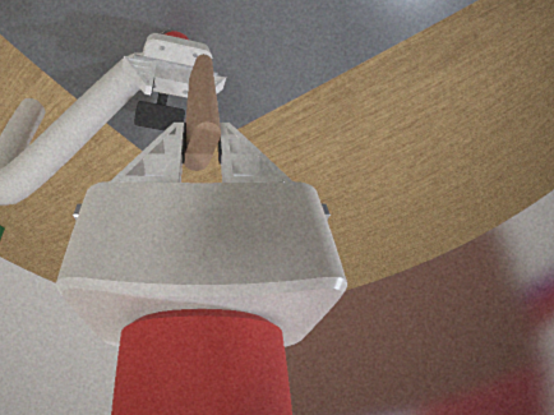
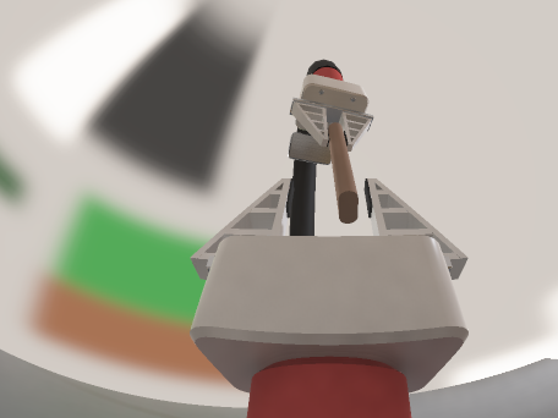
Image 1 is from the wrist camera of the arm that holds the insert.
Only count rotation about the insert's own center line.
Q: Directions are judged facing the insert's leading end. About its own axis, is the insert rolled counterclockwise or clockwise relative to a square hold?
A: Counterclockwise
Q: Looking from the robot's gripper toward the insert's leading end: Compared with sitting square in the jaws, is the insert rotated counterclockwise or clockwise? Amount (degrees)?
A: Clockwise, 18 degrees
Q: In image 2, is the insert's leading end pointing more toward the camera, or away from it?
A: Toward
